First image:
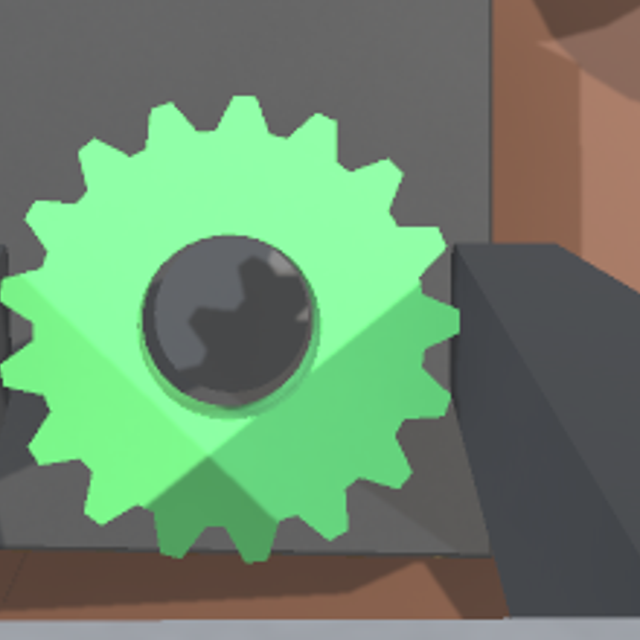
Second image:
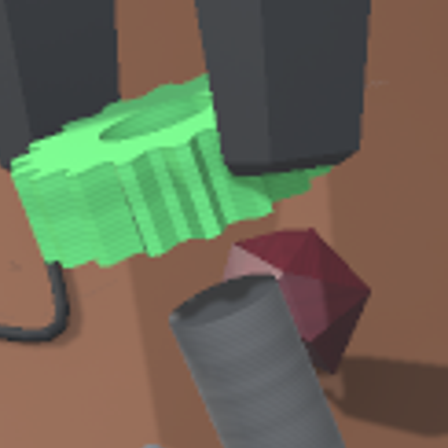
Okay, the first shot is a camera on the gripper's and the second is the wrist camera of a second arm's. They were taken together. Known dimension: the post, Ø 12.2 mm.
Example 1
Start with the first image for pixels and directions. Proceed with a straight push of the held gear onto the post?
Not yet. Swing the held gear's tail end 3.1° up in the image, pivoting on its leading end. Move the held gear 1 mm right. Then slide it straight on.
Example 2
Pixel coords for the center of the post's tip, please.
(231, 314)
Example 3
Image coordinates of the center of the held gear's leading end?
(227, 319)
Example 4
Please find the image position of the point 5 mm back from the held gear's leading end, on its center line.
(228, 323)
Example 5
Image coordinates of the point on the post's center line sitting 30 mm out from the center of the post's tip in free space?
(246, 312)
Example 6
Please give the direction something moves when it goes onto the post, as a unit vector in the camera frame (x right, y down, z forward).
[-0.03, 0.14, 0.99]
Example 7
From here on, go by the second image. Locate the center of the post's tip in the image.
(222, 299)
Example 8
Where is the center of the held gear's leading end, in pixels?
(189, 205)
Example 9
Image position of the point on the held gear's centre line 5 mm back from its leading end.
(172, 159)
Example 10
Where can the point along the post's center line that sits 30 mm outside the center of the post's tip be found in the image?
(106, 29)
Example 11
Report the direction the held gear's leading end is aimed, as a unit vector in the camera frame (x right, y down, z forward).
[0.29, 0.87, 0.41]
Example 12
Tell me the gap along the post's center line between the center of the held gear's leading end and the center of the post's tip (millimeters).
11 mm
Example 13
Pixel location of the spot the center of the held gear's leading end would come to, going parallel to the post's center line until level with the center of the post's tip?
(228, 298)
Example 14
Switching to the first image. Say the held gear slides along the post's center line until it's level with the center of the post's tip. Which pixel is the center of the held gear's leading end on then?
(223, 319)
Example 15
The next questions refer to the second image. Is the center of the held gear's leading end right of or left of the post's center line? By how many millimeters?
Right, 1 mm
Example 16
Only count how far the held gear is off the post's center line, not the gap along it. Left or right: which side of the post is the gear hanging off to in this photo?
right
